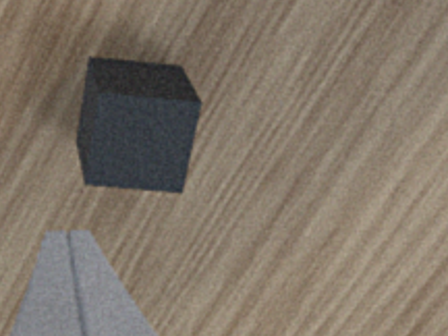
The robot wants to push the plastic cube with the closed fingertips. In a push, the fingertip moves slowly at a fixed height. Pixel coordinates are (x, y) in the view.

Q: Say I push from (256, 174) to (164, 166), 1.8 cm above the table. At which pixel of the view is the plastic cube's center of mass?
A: (134, 123)

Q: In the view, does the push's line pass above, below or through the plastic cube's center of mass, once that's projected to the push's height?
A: Below it

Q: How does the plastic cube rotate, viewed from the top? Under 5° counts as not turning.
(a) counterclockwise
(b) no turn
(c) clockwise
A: c
